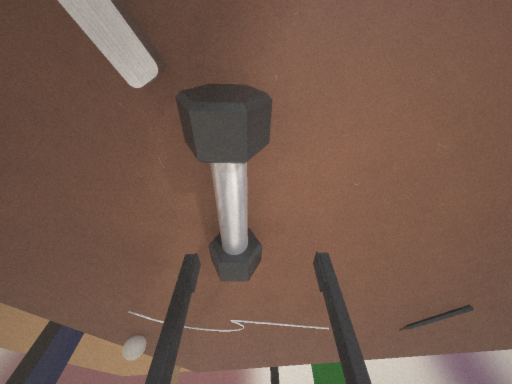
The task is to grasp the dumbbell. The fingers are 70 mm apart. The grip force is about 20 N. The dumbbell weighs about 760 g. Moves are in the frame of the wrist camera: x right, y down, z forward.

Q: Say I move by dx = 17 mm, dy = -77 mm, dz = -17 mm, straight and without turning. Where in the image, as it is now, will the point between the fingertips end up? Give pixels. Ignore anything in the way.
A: (288, 120)

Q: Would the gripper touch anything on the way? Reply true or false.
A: true
